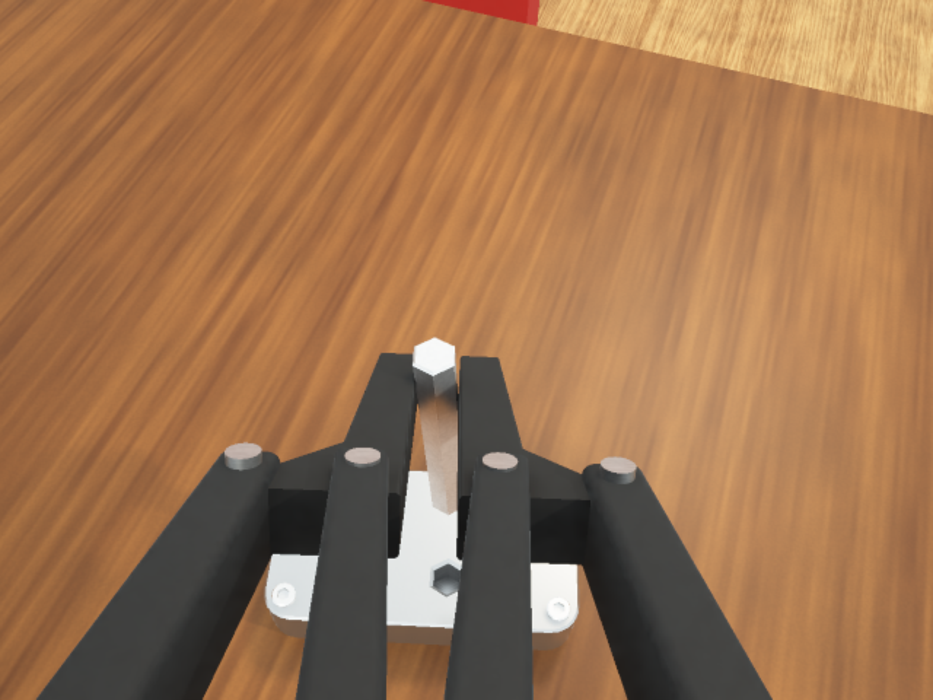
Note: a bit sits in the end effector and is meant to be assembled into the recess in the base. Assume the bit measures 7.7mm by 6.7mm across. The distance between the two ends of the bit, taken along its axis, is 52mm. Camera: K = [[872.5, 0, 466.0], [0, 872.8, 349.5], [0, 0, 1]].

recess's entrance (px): (447, 577)
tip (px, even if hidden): (449, 499)
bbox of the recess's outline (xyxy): [433, 562, 462, 592]
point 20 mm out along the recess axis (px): (448, 545)
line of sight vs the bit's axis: 27°
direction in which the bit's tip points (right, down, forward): [0.03, 0.59, 0.81]
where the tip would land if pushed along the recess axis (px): (447, 580)
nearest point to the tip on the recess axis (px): (449, 496)
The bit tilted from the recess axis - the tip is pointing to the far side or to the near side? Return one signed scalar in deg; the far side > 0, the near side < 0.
0
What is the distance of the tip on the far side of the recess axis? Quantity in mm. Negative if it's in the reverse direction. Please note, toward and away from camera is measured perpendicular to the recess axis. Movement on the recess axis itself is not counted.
-1
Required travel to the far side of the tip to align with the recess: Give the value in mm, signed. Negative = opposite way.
1
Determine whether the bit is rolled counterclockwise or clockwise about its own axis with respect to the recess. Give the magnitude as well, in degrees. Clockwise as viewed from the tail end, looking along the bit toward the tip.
1° counterclockwise
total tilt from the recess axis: 3°
